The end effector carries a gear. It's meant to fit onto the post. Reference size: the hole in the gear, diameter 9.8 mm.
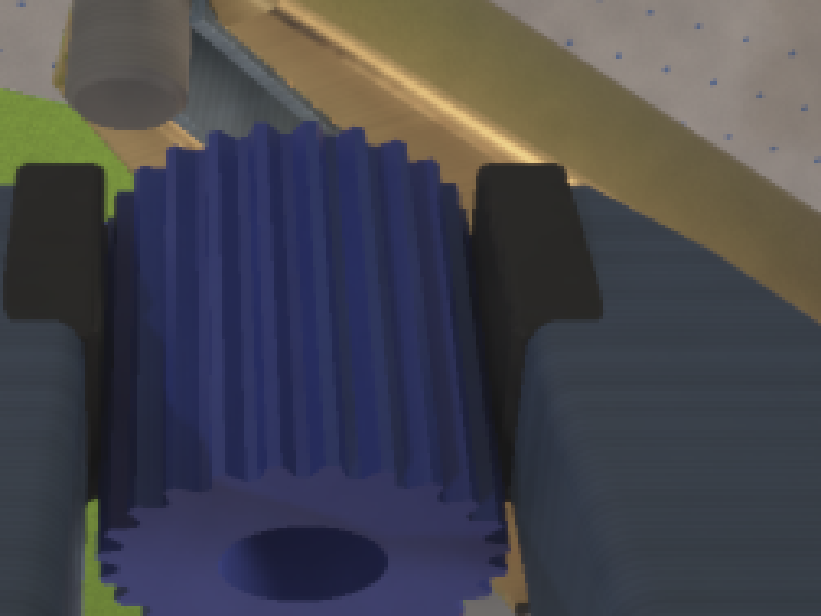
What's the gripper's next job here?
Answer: Swing the gear's rear end 2.5 degrees left and 8.1 degrees away from the camera, pivoting on its leading end. Move the gear 0.011 m left and 0.003 m away from the camera. Then slide it straight on.
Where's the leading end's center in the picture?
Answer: (286, 230)
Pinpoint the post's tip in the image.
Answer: (125, 105)
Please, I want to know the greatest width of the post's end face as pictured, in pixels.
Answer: 103
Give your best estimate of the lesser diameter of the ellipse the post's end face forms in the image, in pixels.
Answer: 51
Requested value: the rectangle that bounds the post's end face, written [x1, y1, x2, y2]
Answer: [74, 79, 176, 130]
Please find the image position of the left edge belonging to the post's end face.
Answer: (74, 103)
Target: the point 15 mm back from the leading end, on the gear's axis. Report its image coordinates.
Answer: (296, 439)
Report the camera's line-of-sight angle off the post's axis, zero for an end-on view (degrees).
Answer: 60.7
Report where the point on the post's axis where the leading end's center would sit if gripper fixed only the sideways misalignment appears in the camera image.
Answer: (115, 241)
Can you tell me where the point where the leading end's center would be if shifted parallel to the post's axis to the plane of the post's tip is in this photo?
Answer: (288, 91)
